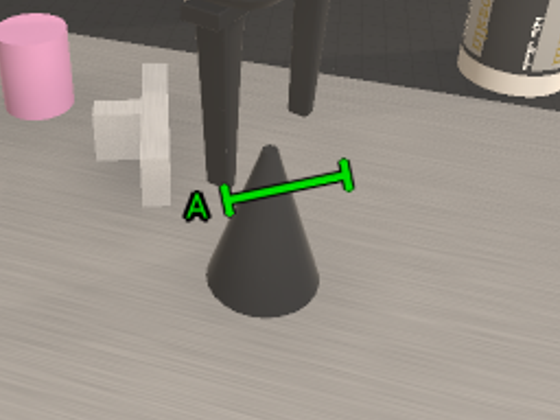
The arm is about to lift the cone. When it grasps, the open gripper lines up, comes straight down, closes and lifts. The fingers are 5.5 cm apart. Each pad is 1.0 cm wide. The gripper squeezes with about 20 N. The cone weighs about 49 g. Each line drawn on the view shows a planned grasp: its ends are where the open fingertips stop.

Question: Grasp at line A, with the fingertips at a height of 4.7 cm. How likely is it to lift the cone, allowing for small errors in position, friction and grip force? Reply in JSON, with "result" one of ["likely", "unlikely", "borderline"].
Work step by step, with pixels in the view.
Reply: Open fingertips: (227, 200) and (346, 175)
Way in: clear.
The fingers overlap it by 2.2 cm from their tips.
Width at the pads: 2.0 cm
Once gripped, the pads press on it about 20° from head-on.
Weight: about 49 g
Center of mass: (264, 241), 0.1 cm horizontally from the middle of where it's gripped
The pads can hold that.
Answer: {"result": "likely"}
